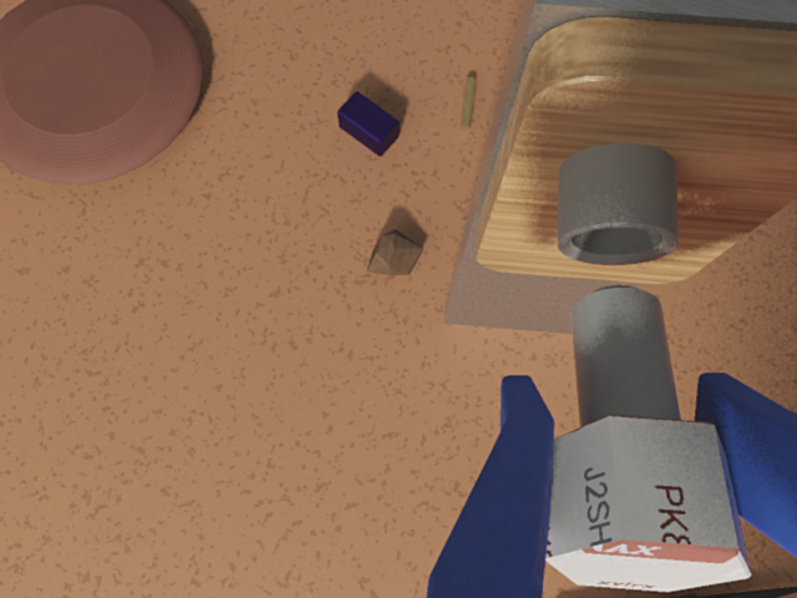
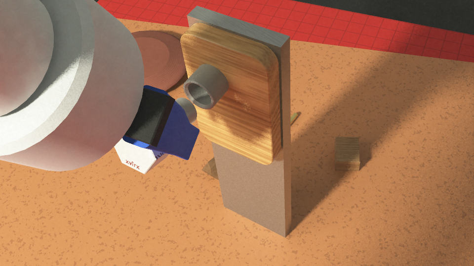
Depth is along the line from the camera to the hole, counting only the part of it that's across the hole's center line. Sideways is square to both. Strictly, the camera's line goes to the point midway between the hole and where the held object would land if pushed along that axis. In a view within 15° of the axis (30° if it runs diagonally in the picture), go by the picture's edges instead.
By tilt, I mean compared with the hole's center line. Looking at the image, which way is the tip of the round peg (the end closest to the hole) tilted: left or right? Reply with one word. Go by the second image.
right
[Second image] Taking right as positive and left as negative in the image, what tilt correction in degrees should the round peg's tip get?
-9°
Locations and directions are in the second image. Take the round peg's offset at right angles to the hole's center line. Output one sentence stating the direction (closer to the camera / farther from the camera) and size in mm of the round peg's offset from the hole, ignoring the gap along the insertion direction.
The round peg is 0.9 mm farther from the camera.
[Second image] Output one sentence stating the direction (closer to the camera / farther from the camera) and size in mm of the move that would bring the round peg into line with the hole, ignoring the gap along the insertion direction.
Move it 0.9 mm closer to the camera.
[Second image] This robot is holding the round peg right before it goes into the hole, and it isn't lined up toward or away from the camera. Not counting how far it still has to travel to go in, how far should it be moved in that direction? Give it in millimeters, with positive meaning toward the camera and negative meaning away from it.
+0.9 mm
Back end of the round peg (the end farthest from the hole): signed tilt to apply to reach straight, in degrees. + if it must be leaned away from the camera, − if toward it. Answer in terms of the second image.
15°
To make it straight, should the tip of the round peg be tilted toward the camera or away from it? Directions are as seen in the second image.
The tip should be tilted 15° toward the camera.
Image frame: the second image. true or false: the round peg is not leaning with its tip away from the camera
false
